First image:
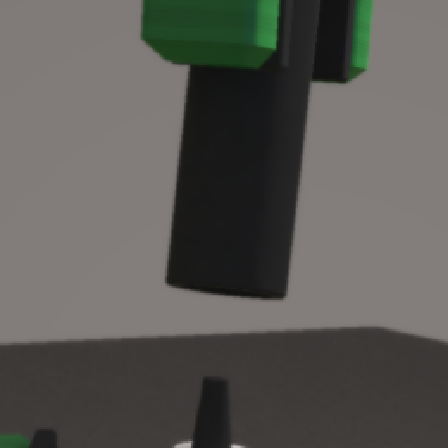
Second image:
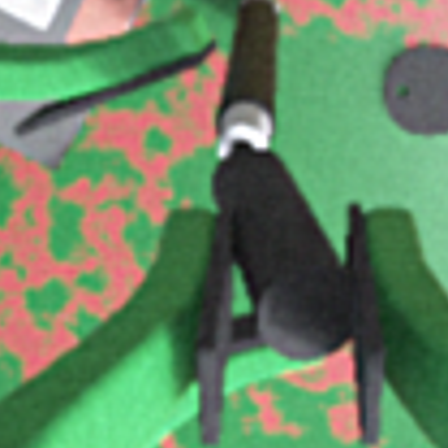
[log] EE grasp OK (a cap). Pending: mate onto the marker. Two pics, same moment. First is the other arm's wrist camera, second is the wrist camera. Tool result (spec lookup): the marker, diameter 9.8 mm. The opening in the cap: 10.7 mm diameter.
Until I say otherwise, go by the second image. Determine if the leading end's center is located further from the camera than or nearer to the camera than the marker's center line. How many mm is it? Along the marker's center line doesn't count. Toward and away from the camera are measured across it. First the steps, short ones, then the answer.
The second image: leading end at (250, 183), marker at (240, 165)
The first image: leading end at (225, 291), marker at (216, 378)
Let g be the gap along the axis, d the offset away from the second image's camera, and s the offset to the right in the second image
s ≈ 2.1 mm
In the second image it looks 2.9 mm out along the axis: 0.36 g + 0.93 d - 0.01 s = 2.9
In the first image it looks 10.0 mm out along the axis: 0.98 g - 0.1 d + 0.16 s = 10.0
Solving: g = 9.8 mm, d = -0.7 mm
So: 0.7 mm nearer
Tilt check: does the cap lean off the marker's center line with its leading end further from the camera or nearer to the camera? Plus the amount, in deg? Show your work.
Leading end at (250, 183)
50 mm back along its center line: (310, 313)
If it were straight, that would be at (236, 329)
The difference has a component of 19.9 px nearer to the camera
At about 6.74 px/mm, that's 19.9 / 6.74 = 3.0 mm
Its rear end leans asin(3.0 / 50) = 3° that way, so its leading end points further from the camera
So: 3° further
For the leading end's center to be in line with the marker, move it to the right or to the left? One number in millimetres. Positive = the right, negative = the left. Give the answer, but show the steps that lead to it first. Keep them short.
Leading end at (250, 183), marker at (240, 165)
Gap along the axis ≈ 9.8 mm
Pushed straight on, it lands at (252, 162)
Its miss has a component of 11.5 px to the right
Scale that way ≈ 5.49 px/mm
Offset = 11.5 / 5.49 = 2.1 mm
So: -2.1
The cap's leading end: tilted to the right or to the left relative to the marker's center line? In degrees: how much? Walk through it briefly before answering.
Leading end at (250, 183)
50 mm back along its center line: (310, 313)
If it were straight, that would be at (236, 329)
The difference has a component of 71.6 px to the right
At about 7.68 px/mm, that's 71.6 / 7.68 = 9.3 mm
Its rear end leans asin(9.3 / 50) = 11° that way, so its leading end points to the left
So: 11° left
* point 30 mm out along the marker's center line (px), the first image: (233, 110)
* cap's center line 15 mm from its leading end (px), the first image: (240, 161)
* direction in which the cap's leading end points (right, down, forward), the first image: [-0.11, 0.99, 0.05]
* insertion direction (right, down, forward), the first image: [-0.08, 0.97, 0.24]
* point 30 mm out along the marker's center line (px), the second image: (231, 235)
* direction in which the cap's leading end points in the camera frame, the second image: [-0.19, -0.38, 0.91]
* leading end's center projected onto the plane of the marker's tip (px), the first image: (220, 375)
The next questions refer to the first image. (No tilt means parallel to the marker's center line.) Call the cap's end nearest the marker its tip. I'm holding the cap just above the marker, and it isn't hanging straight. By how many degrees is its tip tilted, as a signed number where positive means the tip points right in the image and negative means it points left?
-3°
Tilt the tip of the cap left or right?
Right
